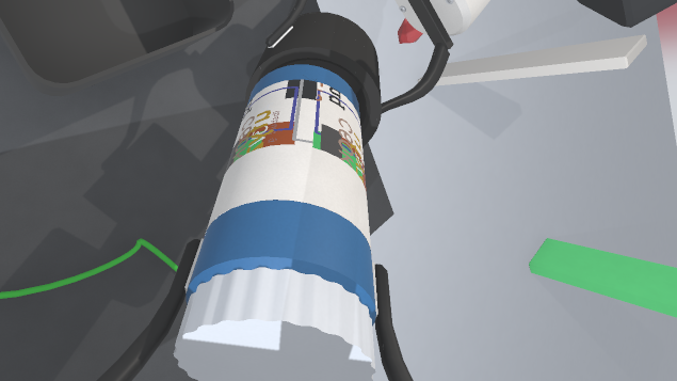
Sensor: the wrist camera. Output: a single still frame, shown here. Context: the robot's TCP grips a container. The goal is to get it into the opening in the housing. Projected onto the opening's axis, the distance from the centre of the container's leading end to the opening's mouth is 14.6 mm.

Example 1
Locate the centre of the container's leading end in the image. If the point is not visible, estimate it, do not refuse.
x=303, y=111

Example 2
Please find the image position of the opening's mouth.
x=312, y=110

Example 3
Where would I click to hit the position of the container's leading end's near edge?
x=312, y=67

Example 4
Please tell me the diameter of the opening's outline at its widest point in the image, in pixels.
108 px

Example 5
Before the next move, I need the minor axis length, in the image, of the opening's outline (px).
89 px

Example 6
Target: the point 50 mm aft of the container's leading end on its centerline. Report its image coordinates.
x=294, y=188

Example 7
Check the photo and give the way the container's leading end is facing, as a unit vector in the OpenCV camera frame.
[0.07, -0.59, 0.80]

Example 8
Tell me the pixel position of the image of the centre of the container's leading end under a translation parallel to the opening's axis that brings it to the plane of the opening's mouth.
x=307, y=95

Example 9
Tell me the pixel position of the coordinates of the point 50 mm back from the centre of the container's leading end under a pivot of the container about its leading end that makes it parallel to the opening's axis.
x=287, y=184

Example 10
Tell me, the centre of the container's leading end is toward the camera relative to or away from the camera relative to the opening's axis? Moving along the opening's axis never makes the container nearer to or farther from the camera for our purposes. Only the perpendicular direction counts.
toward

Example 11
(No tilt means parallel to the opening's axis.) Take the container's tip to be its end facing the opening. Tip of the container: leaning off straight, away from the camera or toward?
Toward

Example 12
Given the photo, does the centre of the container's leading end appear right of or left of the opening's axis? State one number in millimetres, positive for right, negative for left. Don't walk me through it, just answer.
-4

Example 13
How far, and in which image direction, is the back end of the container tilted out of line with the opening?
4° to the right

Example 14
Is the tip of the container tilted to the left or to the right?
The tip is tilted to the left.
